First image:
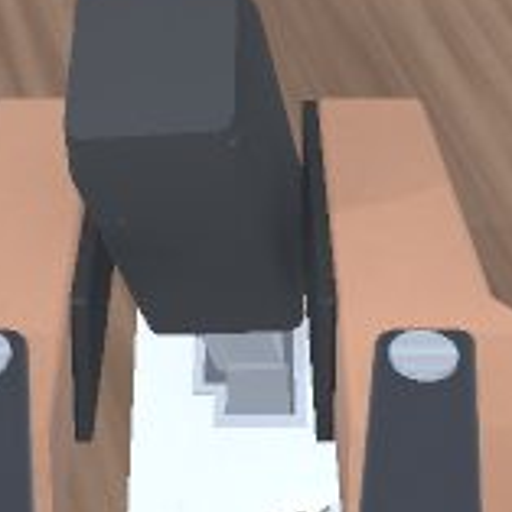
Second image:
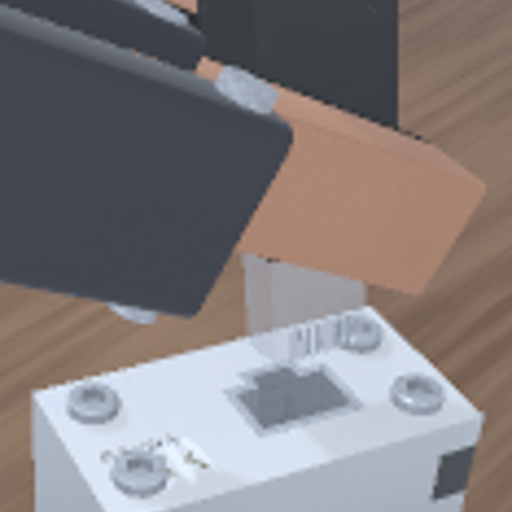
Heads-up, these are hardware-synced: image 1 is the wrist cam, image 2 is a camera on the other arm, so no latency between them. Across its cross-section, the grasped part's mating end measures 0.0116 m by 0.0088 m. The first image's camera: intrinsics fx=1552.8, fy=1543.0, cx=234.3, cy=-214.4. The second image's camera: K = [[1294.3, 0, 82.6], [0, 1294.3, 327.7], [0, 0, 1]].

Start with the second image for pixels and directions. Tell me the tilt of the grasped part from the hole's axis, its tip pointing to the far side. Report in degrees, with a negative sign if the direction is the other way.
-5.3

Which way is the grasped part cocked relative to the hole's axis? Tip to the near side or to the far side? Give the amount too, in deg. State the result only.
5.3 degrees to the near side

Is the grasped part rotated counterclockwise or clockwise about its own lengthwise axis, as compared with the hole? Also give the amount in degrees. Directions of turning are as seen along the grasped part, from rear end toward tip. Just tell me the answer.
1.5 degrees clockwise

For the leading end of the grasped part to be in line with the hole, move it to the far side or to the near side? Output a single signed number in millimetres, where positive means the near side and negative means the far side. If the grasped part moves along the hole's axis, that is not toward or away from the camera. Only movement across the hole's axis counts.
1

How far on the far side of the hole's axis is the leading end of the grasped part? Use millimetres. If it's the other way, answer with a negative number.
1

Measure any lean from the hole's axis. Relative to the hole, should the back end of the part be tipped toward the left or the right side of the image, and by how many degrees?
Toward the right side, 8.0 degrees

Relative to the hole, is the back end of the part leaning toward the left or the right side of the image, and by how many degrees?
Toward the left side, 8.0 degrees
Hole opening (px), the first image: (259, 357)
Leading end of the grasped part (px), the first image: (251, 312)
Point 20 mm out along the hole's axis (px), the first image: (262, 266)
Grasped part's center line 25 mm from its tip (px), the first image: (210, 203)
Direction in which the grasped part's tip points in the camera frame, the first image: [0.15, 0.64, 0.75]
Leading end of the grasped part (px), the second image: (306, 341)
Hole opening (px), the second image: (293, 399)
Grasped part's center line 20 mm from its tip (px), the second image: (301, 182)
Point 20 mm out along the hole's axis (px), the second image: (312, 256)
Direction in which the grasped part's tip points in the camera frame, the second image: [0.11, 0.87, 0.49]
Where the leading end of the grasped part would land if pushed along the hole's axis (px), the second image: (299, 392)
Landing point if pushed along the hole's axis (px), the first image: (251, 345)

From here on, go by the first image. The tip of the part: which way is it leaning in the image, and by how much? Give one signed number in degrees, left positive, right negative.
-8.8°

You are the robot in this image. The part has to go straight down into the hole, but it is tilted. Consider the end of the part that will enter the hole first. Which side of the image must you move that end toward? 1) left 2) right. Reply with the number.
1
